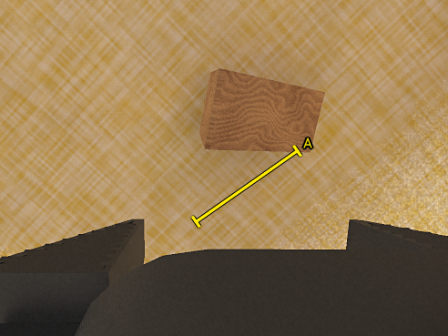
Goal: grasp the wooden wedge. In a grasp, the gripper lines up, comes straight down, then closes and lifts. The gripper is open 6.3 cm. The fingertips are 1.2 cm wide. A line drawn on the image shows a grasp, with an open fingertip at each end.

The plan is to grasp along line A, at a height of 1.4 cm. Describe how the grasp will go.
It slips out of the fingers as they lift.
